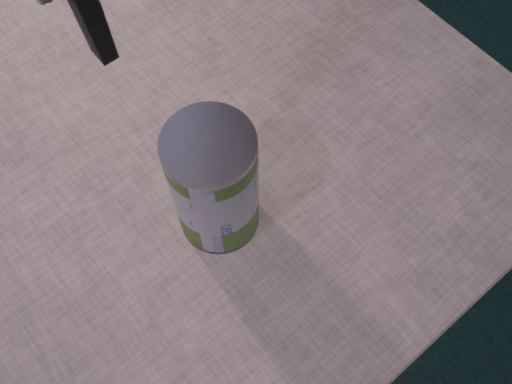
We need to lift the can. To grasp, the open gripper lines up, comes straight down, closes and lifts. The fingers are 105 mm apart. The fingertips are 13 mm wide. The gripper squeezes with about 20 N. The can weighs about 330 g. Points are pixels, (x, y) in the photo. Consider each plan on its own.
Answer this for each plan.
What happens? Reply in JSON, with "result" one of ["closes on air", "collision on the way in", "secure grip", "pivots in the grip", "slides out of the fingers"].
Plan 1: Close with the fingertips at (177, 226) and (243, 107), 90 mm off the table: {"result": "secure grip"}
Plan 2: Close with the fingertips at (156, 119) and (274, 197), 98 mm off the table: {"result": "secure grip"}
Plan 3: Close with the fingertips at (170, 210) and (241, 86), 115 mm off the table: {"result": "secure grip"}
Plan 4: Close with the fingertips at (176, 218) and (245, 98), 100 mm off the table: {"result": "secure grip"}
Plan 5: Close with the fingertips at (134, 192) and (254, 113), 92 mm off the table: {"result": "secure grip"}
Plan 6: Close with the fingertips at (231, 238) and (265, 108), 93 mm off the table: {"result": "slides out of the fingers"}
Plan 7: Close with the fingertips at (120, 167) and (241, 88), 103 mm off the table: {"result": "slides out of the fingers"}
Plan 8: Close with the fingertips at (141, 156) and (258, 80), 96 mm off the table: {"result": "slides out of the fingers"}
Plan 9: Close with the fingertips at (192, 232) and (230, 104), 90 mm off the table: {"result": "secure grip"}
